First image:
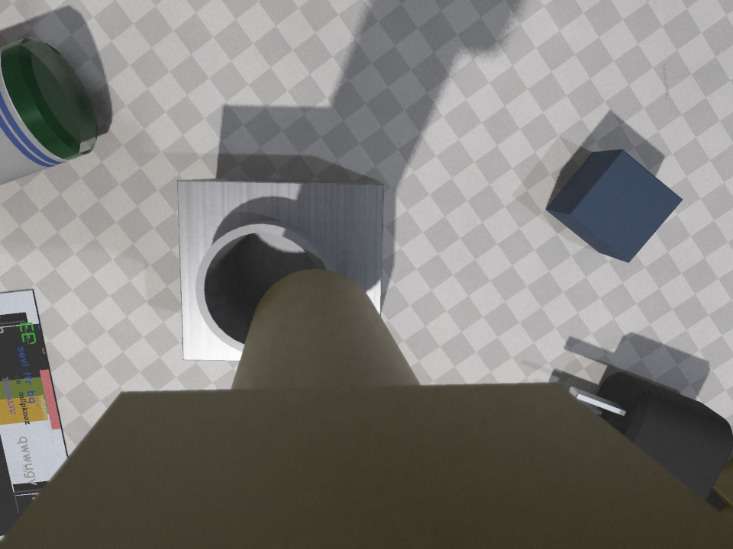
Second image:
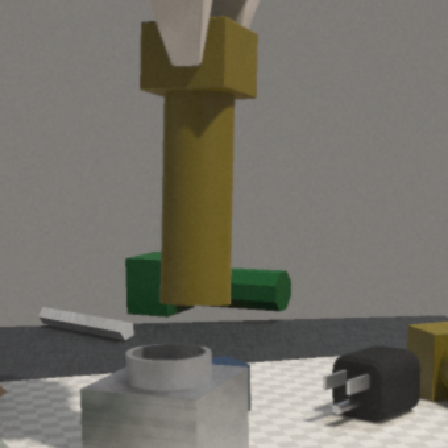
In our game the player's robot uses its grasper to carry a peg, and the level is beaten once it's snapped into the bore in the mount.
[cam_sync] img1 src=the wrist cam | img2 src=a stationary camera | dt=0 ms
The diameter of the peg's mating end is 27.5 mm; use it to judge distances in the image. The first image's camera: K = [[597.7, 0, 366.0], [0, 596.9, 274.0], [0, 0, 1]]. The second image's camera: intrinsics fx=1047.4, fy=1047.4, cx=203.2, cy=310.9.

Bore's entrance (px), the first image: (262, 291)
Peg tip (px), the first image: (315, 331)
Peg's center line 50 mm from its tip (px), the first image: (327, 427)
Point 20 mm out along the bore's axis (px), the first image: (246, 309)
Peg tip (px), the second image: (195, 303)
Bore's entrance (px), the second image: (168, 352)
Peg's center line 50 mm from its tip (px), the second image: (197, 174)
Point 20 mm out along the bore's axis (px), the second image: (167, 300)
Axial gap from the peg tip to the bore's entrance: 1.70 cm
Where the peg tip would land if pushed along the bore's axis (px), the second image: (196, 345)
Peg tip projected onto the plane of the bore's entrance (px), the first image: (321, 313)
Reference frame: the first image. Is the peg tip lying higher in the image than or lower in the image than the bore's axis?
Lower
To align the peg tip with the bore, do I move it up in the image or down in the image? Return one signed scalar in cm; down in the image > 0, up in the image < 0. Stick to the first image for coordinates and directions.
-0.55
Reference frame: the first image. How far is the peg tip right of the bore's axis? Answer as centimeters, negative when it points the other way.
1.42
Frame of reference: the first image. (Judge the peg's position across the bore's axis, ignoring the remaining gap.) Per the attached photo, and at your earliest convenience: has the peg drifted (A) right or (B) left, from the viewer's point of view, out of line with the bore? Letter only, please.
A
